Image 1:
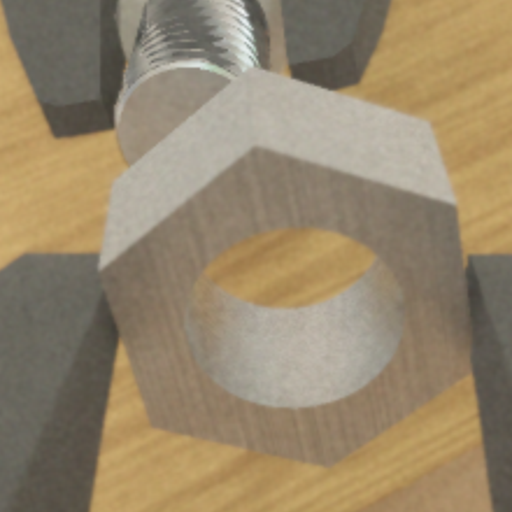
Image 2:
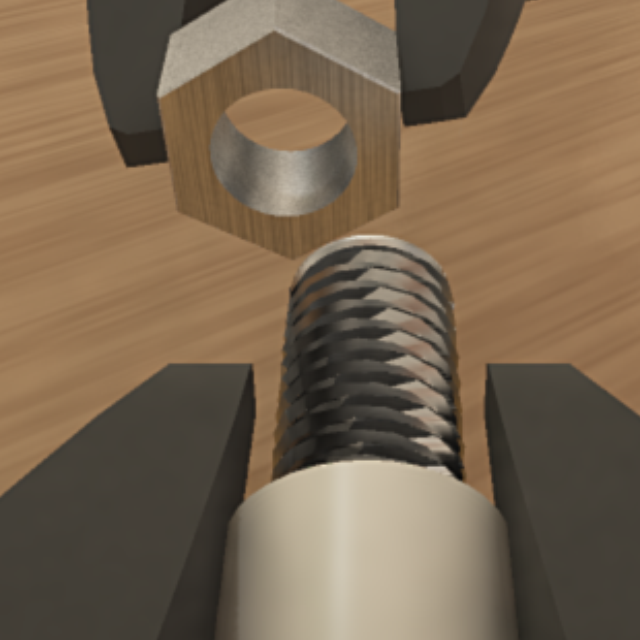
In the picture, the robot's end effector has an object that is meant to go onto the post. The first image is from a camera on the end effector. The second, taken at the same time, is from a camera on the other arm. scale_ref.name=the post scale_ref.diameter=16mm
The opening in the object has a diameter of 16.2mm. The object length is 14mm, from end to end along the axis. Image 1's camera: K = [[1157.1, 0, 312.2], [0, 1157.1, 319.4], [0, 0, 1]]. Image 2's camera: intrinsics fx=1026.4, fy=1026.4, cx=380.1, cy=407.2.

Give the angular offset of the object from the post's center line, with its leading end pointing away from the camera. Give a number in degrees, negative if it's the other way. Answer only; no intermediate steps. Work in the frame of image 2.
-1

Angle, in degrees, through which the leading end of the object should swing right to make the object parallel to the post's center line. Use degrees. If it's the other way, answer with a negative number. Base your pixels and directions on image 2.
-2

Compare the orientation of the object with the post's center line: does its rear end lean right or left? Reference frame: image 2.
left

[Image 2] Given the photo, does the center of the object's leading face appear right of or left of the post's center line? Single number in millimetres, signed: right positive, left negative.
-9.7
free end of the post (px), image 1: (191, 135)
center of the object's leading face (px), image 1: (287, 228)
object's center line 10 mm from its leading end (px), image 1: (293, 295)
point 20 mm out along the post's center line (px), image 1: (177, 235)
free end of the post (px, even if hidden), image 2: (370, 296)
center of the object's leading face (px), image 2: (284, 155)
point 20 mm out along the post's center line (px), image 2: (371, 174)
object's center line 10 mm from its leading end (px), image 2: (286, 108)
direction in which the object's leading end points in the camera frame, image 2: [0.03, 0.72, -0.69]
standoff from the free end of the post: 22.8 mm
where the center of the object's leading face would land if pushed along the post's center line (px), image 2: (268, 292)
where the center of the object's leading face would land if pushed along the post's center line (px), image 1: (285, 114)

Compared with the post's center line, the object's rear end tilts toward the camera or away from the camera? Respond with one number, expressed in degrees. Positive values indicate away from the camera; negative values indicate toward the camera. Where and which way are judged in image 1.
1

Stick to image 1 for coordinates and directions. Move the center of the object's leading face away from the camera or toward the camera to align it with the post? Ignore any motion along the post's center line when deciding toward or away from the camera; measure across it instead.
away

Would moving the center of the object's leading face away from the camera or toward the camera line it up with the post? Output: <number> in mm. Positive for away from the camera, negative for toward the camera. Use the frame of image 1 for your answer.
3.0
